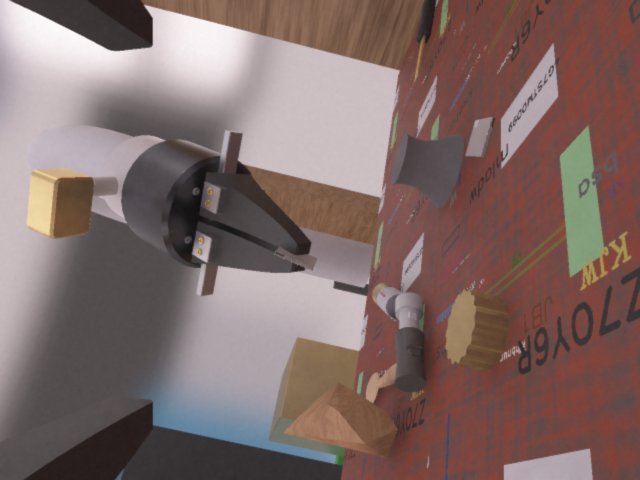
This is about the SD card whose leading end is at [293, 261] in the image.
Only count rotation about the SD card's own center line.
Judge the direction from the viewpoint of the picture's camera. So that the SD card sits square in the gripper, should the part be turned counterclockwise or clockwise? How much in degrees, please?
counterclockwise, 9 deg
